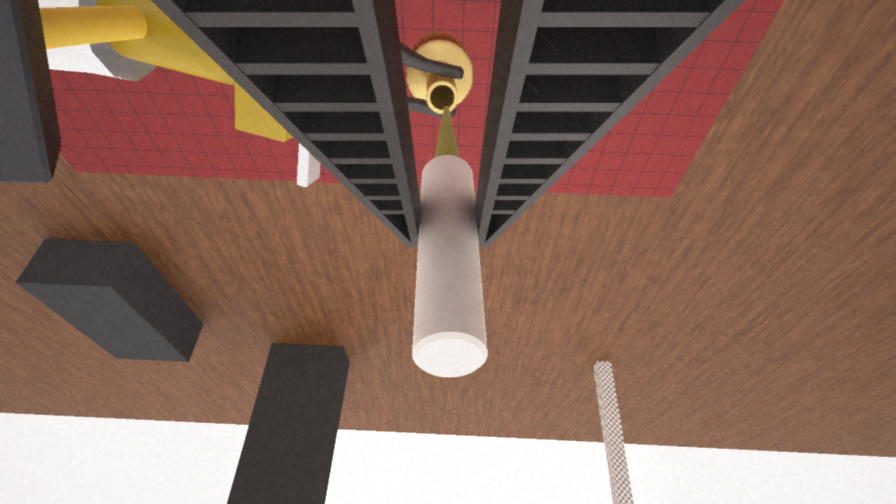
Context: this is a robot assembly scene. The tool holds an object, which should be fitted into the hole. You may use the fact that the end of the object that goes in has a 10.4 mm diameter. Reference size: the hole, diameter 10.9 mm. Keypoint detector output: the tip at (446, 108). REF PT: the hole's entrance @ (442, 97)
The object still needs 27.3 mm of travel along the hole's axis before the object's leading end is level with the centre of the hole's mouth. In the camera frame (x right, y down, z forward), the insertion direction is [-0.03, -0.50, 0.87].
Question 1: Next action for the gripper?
Swing the object's tail end 13° toward the top of the picture, pivoting on its tip. Shift the object 1 mm left and 2 mm toward the bottom of the picture. Then push it straight in.

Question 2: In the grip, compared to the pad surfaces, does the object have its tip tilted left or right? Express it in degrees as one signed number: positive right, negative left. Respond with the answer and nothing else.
-1

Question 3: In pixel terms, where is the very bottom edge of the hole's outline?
(442, 110)

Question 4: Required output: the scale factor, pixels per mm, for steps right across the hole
2.3

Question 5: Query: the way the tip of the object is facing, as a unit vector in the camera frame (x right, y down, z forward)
[-0.01, -0.68, 0.73]

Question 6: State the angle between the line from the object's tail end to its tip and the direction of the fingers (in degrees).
61

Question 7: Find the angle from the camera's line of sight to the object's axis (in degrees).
26

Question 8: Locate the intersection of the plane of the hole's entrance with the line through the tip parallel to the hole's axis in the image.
(444, 93)

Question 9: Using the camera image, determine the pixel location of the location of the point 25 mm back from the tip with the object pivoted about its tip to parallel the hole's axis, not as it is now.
(448, 125)

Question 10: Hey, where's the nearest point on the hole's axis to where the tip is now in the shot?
(444, 112)
